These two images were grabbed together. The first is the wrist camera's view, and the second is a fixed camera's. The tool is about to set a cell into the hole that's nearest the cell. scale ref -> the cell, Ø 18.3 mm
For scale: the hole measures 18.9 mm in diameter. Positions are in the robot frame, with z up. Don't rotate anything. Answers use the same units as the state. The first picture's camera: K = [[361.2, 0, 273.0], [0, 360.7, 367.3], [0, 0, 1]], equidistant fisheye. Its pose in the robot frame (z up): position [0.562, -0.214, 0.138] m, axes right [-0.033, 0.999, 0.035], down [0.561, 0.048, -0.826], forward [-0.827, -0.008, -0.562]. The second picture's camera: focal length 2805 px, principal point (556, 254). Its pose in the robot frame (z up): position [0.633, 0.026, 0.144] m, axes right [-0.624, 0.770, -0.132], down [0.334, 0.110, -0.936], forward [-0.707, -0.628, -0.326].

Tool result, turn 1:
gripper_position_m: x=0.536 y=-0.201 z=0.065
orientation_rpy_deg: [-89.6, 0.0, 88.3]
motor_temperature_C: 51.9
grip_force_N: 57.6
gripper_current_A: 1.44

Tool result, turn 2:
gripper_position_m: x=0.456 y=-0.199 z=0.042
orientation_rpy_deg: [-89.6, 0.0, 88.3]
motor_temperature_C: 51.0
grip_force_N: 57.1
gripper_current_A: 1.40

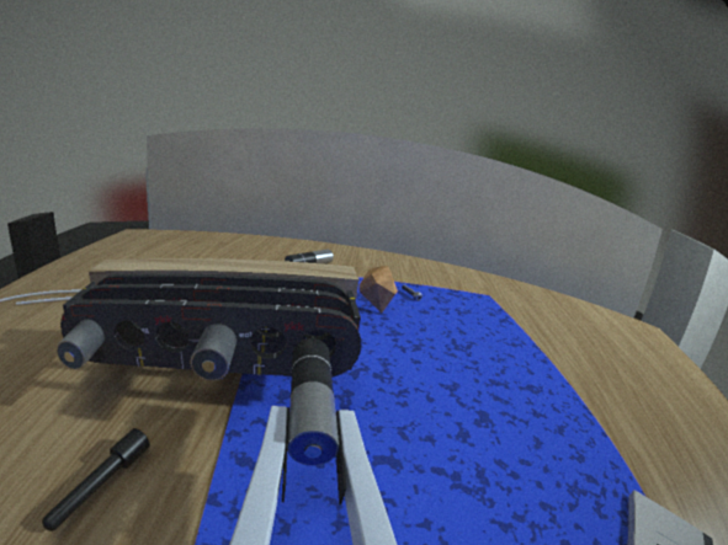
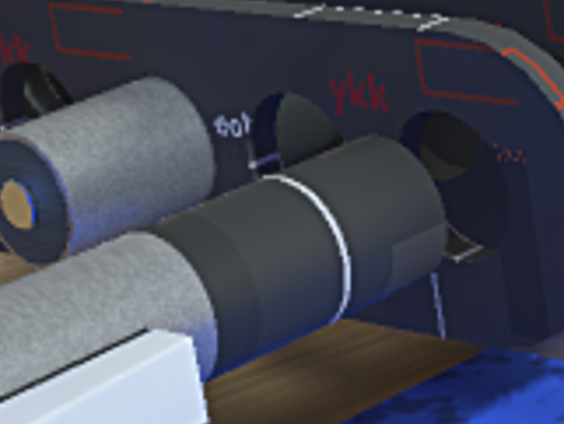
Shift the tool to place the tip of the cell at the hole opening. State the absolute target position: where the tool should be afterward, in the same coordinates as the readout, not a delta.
x=0.450 y=-0.195 z=0.043
